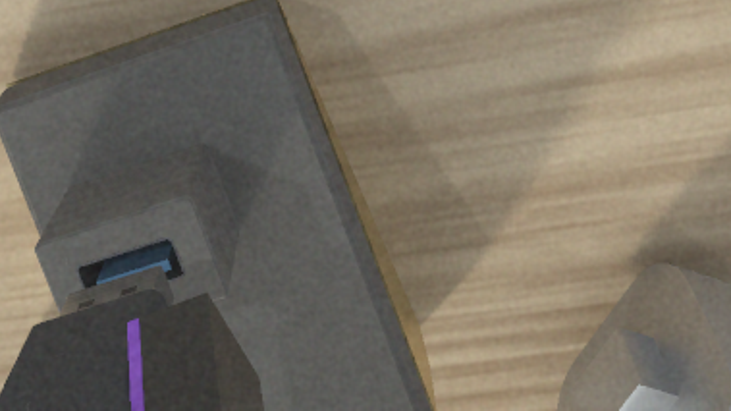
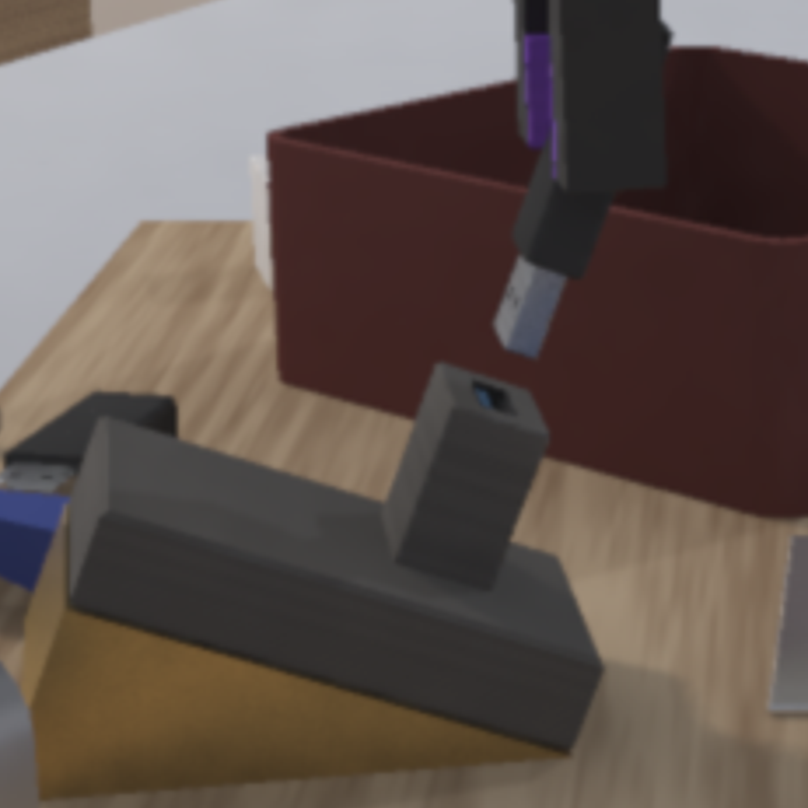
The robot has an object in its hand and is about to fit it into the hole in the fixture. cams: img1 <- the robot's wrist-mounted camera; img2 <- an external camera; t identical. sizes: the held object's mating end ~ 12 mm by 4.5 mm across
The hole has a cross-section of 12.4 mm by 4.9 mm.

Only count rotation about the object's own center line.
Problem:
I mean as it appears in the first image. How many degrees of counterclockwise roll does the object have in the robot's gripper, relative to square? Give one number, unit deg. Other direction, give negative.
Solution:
-3.3

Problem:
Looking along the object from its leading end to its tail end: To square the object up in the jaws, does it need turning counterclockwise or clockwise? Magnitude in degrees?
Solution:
Clockwise, 3.3°

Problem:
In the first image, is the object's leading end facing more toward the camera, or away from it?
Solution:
Away
